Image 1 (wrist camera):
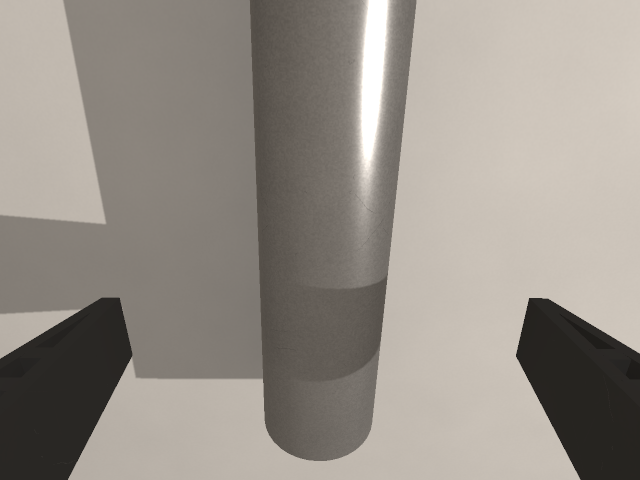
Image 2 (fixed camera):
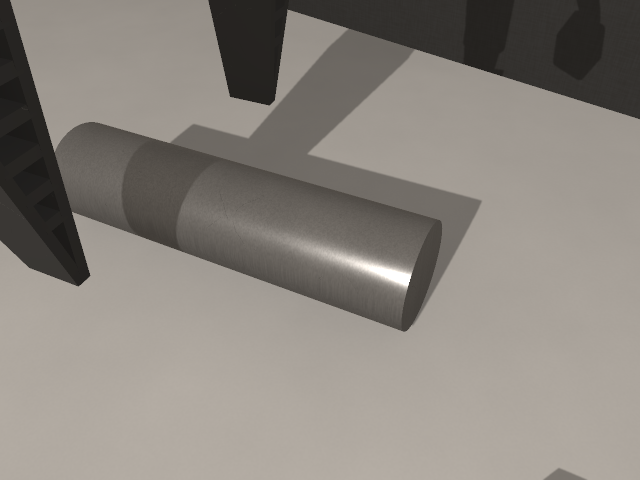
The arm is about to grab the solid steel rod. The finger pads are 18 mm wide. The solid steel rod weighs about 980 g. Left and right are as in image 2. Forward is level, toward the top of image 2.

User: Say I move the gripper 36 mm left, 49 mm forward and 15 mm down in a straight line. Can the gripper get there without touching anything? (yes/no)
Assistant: yes
